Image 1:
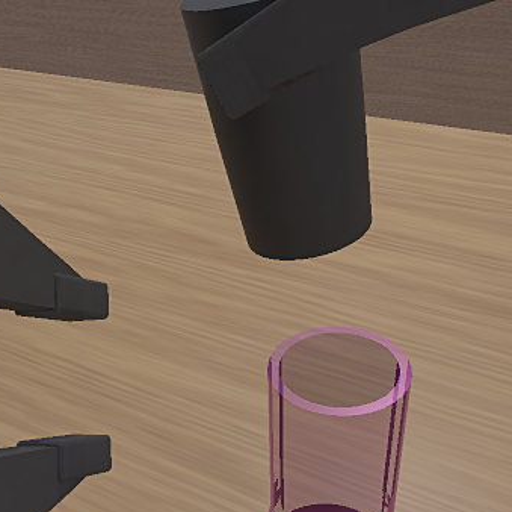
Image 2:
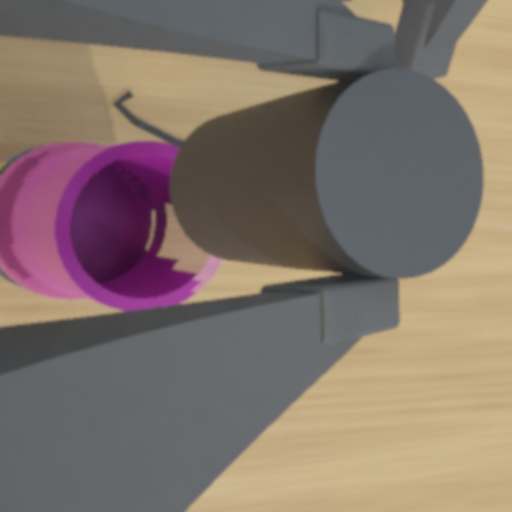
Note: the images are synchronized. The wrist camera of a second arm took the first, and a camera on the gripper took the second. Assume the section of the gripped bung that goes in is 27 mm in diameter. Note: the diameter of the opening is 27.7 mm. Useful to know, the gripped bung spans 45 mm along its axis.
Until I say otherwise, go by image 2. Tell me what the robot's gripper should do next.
Swing the gripped bung's tail end 2 deg toward the bottom of the picture and 10 deg to the near side, pivoting on its leading end. Move the gripped bung 7 mm toward the bottom of the picture and 5 mm to the near side. Then slide it straight in.
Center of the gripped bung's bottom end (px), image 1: [308, 228]
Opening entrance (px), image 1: [338, 367]
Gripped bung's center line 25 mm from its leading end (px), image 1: [285, 102]
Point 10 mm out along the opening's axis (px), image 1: [340, 332]
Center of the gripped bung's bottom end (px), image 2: [239, 187]
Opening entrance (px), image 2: [146, 226]
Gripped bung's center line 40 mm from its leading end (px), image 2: [384, 174]
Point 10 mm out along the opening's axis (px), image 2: [160, 227]
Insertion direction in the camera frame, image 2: [-0.55, 0.03, 0.83]
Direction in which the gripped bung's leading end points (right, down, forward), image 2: [-0.69, 0.06, 0.72]
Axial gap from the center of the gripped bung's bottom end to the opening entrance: 38 mm
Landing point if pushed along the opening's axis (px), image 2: [173, 188]
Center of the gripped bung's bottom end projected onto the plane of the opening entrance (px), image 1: [305, 379]
